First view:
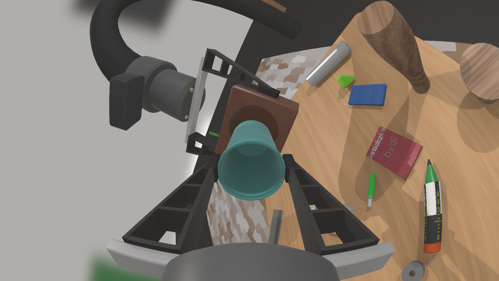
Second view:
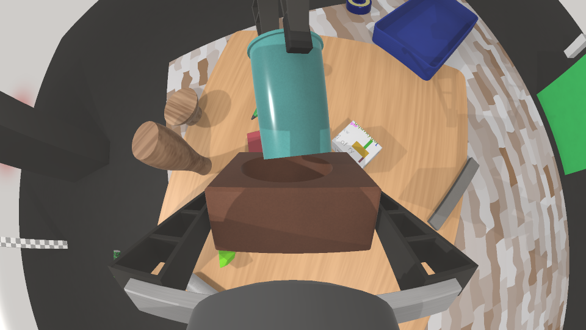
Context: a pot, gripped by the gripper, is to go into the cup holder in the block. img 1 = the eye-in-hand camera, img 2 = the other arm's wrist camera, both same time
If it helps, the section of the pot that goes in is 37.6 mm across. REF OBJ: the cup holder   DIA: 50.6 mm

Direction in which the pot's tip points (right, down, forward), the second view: [0.11, 0.99, 0.05]
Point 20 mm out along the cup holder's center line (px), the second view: [286, 129]
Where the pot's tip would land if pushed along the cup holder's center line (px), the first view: [253, 137]
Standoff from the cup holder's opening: 5.2 mm
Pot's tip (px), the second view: [297, 155]
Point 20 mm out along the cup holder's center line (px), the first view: [246, 138]
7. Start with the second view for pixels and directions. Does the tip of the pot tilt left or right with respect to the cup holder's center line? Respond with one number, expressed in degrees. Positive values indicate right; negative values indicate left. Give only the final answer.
6
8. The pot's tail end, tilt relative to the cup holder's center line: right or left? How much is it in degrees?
6° left
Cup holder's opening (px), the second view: [286, 165]
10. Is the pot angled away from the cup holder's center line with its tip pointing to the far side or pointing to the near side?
Near side
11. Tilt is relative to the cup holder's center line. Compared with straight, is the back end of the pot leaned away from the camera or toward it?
Away from the camera
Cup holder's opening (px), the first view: [252, 130]
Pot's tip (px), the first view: [251, 139]
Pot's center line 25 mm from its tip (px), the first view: [251, 149]
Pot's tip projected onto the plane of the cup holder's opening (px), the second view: [297, 164]
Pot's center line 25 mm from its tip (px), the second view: [292, 111]
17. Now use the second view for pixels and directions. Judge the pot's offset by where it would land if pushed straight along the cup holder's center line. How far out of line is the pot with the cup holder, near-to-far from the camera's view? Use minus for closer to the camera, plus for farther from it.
+2.4 mm
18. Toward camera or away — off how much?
2.4 mm away from the camera.
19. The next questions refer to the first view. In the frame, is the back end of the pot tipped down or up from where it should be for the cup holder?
up
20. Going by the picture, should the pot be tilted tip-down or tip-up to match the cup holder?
tip-up
